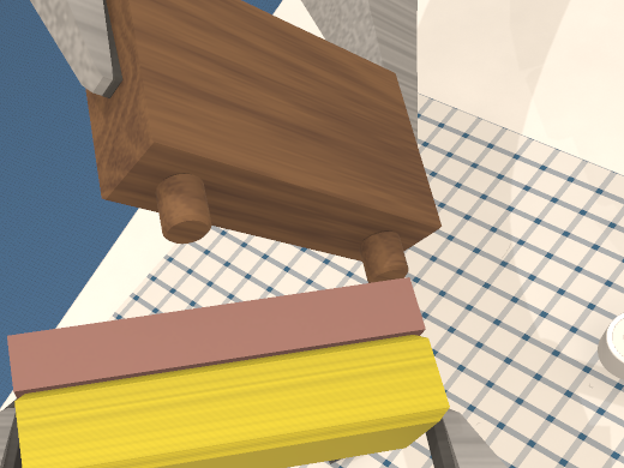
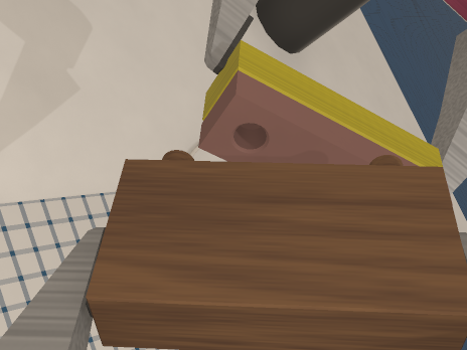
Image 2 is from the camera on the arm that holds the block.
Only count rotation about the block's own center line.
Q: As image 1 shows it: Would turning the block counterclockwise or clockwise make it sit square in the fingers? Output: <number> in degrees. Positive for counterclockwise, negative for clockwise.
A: 0
